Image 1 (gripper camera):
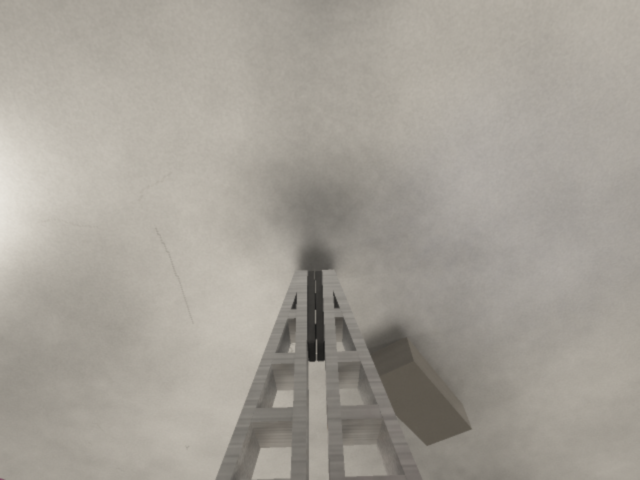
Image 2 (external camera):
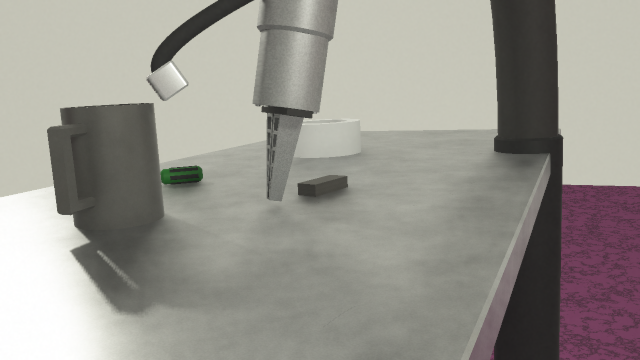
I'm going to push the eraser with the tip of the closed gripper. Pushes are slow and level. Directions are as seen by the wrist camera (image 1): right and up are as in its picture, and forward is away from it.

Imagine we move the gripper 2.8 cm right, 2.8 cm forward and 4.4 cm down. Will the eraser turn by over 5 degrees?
Yes.
